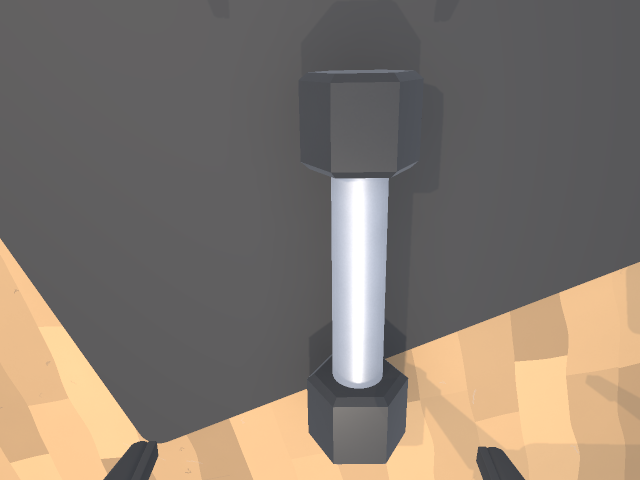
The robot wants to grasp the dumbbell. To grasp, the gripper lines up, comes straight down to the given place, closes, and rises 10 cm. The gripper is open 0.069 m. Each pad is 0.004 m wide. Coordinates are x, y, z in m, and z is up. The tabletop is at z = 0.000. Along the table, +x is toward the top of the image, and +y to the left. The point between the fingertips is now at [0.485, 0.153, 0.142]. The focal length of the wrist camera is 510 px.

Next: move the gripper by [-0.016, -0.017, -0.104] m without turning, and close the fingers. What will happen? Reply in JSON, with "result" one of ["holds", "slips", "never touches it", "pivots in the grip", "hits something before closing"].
{"result": "never touches it"}

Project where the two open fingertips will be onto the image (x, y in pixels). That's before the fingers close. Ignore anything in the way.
[279, 298] and [444, 301]

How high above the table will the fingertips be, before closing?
0.038 m

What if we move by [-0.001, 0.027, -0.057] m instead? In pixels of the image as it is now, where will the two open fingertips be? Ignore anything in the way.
[130, 321] and [343, 325]

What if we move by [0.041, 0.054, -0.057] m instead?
[17, 196] and [252, 200]

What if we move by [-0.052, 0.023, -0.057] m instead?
[159, 448] and [352, 451]

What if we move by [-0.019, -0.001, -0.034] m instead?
[204, 415] and [440, 419]
